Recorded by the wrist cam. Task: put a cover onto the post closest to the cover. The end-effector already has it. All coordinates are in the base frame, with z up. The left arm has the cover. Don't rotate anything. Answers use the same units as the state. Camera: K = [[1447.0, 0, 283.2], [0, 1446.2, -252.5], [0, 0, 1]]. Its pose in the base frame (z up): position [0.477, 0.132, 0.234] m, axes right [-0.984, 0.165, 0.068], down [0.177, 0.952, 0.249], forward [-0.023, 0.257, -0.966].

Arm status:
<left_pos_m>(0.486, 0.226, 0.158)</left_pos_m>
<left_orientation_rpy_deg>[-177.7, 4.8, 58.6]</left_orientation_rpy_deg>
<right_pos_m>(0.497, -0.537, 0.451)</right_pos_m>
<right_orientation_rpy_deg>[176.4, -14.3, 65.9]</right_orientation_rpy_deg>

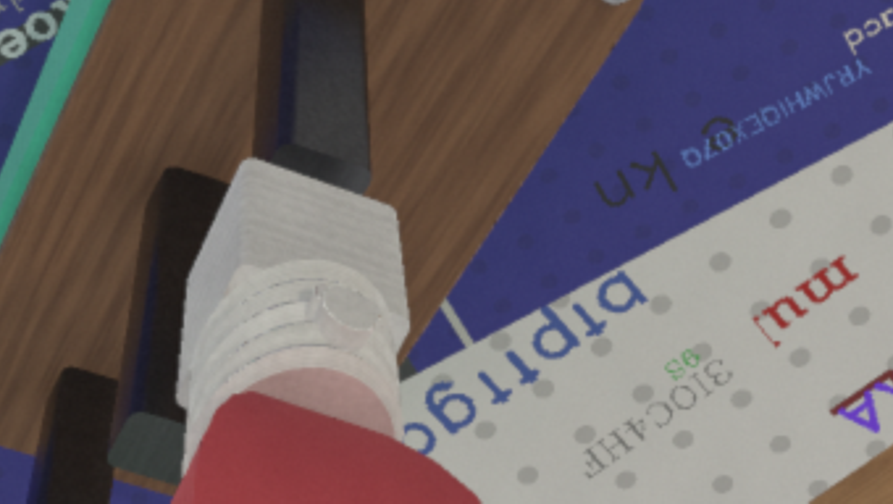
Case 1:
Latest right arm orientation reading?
[176.4, -14.3, 65.9]
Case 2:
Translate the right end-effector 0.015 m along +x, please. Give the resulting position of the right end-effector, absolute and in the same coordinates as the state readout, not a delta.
(0.512, -0.537, 0.451)
